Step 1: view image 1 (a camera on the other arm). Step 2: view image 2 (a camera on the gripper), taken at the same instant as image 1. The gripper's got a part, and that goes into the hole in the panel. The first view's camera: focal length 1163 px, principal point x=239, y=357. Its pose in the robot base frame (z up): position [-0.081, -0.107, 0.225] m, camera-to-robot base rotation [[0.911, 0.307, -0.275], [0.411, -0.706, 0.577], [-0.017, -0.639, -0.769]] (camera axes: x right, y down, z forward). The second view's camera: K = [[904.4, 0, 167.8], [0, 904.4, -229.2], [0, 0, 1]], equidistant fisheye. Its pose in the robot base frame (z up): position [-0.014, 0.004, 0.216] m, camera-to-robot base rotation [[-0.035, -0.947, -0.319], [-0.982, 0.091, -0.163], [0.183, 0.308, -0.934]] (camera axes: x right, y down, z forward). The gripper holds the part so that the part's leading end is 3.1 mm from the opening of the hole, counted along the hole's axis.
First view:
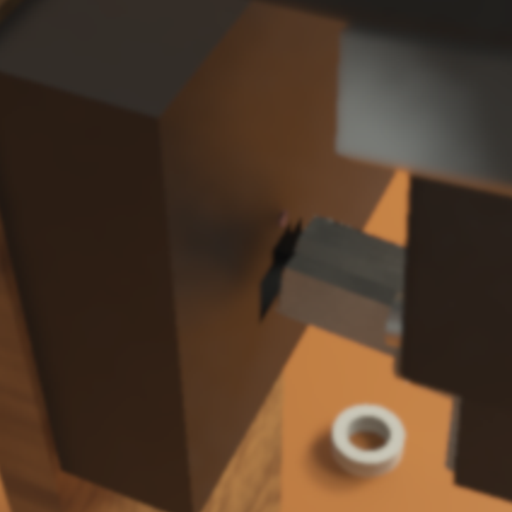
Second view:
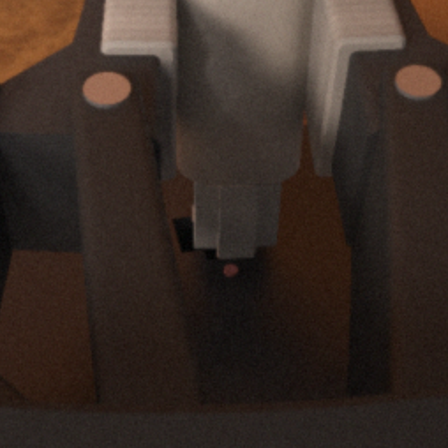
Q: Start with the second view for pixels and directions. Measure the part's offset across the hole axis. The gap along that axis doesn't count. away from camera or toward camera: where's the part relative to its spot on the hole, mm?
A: toward camera, 3.4 mm
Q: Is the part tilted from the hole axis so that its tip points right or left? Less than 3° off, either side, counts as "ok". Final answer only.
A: ok
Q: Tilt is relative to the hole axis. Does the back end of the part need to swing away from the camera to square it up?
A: No
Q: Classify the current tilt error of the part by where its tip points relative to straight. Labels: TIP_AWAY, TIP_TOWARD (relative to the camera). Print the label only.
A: TIP_TOWARD
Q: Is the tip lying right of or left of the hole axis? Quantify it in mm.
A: 2.5 mm right
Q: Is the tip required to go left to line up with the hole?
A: yes
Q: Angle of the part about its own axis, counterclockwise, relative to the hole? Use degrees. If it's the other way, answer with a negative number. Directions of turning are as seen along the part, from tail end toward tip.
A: -11
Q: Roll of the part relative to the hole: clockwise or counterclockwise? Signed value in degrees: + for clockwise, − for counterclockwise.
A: +11
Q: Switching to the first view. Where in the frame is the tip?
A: x=299, y=263
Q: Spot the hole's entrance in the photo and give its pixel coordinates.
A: x=280, y=270
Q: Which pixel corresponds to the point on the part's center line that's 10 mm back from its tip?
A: x=378, y=293
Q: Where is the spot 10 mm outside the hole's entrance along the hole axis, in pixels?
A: x=357, y=295
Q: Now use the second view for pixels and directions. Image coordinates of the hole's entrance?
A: x=217, y=229
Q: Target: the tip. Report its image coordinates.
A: x=234, y=232
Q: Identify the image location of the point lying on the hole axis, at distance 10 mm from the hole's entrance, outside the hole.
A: x=218, y=183
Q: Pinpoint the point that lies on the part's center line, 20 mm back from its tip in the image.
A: x=238, y=128
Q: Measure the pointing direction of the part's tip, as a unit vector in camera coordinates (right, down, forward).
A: [0.01, 0.96, 0.27]
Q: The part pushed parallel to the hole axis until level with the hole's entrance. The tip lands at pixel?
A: x=233, y=246
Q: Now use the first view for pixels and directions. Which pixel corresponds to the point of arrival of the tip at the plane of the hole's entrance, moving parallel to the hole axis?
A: x=275, y=256
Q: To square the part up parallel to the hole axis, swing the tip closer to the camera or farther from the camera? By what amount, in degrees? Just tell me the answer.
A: 1° farther
